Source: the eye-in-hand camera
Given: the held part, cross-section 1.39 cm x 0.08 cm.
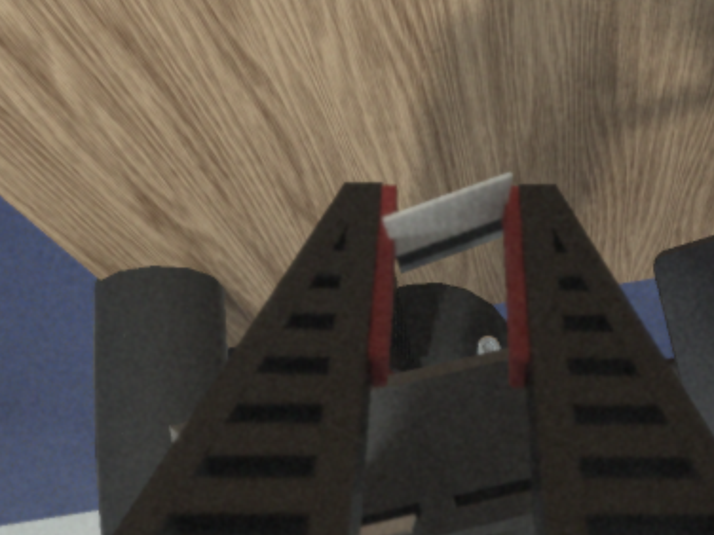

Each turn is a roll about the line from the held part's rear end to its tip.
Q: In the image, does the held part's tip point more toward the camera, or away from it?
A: Away
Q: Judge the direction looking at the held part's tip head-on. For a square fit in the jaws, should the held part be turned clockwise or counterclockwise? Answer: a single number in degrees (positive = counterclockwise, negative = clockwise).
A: 21
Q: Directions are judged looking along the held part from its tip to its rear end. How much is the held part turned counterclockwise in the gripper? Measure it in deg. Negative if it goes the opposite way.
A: -21
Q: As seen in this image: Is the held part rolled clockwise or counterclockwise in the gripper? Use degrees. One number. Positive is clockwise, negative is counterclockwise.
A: -21
